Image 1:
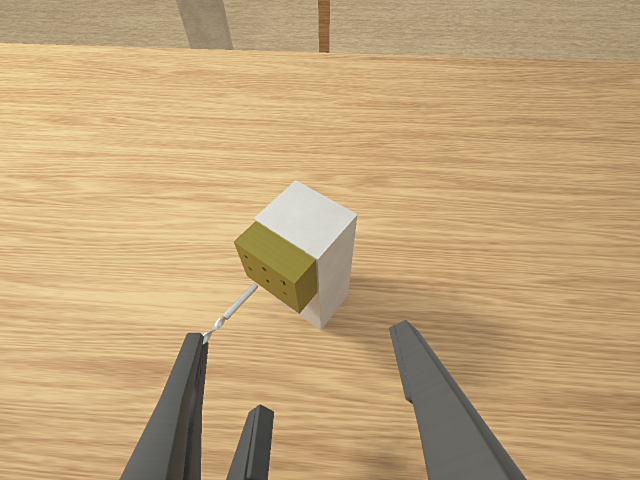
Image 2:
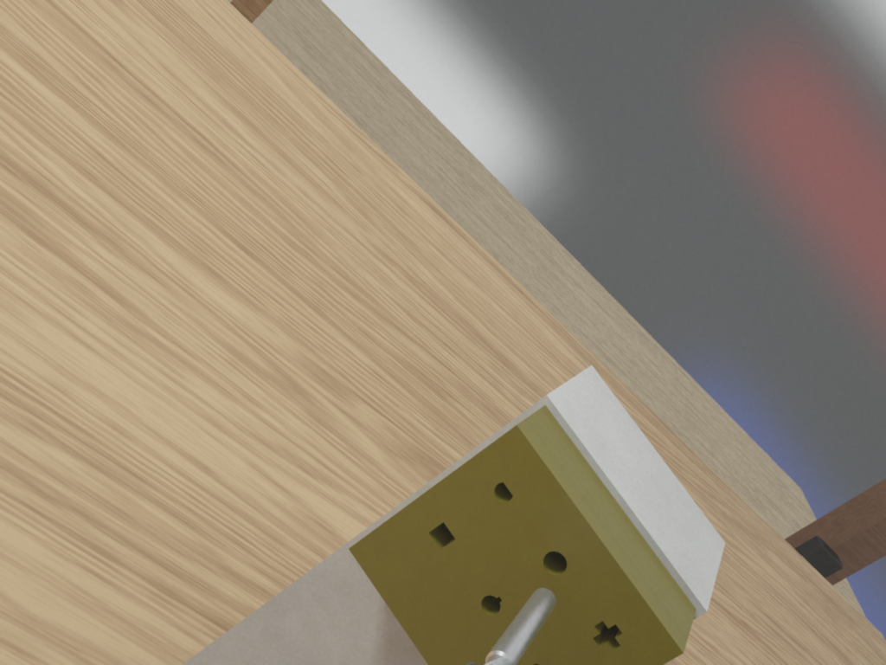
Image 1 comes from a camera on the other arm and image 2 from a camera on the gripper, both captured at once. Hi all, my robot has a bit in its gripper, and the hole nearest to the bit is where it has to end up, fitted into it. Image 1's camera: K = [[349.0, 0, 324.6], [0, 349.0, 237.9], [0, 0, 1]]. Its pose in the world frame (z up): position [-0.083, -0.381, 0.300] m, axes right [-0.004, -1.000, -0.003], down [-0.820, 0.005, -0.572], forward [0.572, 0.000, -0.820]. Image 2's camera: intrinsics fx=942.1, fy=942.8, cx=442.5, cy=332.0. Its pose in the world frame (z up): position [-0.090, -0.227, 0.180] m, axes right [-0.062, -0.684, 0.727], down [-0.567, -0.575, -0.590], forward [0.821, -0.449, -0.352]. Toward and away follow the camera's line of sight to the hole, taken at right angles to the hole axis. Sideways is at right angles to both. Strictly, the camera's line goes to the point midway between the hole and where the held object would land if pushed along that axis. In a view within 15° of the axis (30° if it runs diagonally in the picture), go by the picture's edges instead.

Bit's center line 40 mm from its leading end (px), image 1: [206, 336]
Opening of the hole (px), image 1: [264, 269]
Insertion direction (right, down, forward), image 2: [0.36, -0.11, 0.93]
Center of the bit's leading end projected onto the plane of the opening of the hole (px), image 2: [560, 576]
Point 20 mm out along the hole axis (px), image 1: [242, 293]
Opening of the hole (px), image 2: [555, 563]
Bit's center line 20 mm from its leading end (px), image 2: [510, 647]
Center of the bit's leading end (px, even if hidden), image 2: [544, 599]
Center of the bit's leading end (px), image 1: [255, 285]
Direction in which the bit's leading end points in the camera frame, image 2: [0.36, -0.11, 0.93]
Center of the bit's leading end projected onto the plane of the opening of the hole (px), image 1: [267, 272]
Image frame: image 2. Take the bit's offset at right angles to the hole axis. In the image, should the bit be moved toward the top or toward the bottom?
Top
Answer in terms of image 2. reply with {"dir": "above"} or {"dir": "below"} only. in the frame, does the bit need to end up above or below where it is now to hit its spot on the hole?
{"dir": "above"}
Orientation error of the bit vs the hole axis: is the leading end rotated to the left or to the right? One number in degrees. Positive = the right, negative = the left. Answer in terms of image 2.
0.0
